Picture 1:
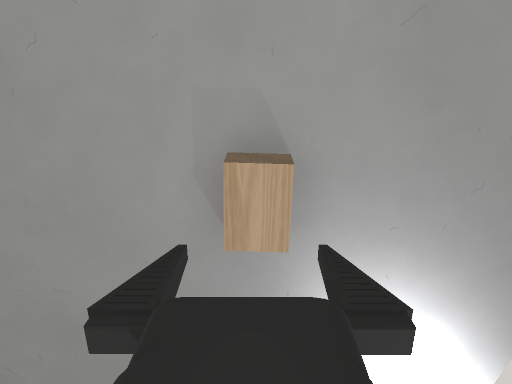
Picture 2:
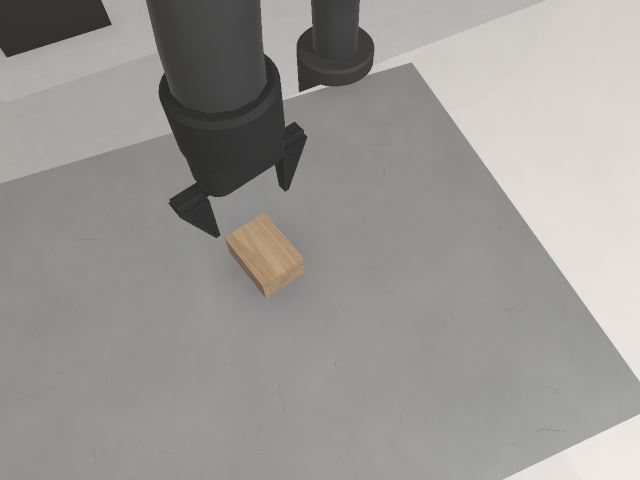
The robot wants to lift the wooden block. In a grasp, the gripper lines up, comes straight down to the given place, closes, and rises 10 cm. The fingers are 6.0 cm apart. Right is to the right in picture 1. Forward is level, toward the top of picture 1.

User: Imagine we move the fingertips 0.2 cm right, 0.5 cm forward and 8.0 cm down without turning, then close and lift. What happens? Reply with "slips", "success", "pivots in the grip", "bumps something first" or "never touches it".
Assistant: success

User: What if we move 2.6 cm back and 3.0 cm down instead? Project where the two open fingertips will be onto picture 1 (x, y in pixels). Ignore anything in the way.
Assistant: [200, 266] and [307, 266]

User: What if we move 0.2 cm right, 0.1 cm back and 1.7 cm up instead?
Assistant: [183, 273] and [328, 273]
